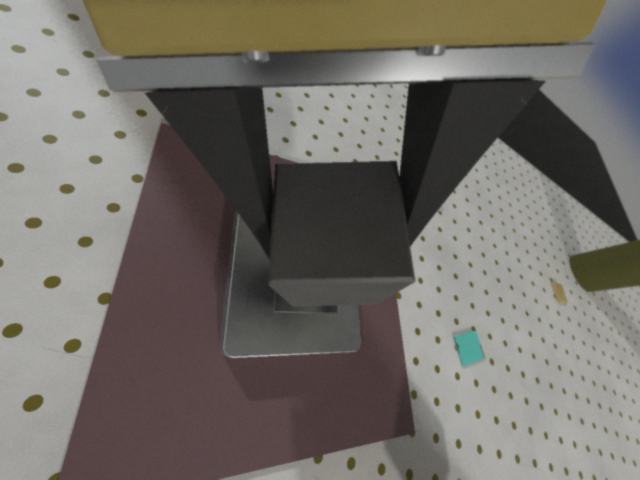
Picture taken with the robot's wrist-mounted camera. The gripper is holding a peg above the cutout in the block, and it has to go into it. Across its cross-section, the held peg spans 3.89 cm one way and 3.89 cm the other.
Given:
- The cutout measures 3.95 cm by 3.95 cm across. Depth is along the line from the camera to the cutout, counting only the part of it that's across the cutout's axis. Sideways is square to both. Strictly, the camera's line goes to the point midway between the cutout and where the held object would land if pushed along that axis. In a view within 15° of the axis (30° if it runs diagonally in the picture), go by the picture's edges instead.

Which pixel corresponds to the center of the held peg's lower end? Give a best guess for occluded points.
(332, 265)
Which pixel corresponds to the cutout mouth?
(308, 278)
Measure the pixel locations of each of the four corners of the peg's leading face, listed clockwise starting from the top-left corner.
(296, 232), (366, 230), (373, 302), (295, 304)
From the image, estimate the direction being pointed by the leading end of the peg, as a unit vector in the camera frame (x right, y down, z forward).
[0.02, 0.35, 0.93]
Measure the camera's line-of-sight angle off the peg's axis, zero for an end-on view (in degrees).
15
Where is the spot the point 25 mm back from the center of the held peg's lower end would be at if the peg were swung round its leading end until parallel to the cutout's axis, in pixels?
(361, 249)
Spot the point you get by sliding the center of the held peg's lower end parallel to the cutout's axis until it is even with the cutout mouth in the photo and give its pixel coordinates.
(307, 279)
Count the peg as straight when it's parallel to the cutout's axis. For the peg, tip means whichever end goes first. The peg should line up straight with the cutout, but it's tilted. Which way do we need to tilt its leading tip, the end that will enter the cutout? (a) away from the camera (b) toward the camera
b
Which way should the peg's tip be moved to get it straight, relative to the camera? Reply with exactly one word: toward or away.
toward
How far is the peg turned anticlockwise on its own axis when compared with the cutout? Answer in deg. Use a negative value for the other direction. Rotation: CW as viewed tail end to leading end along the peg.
0
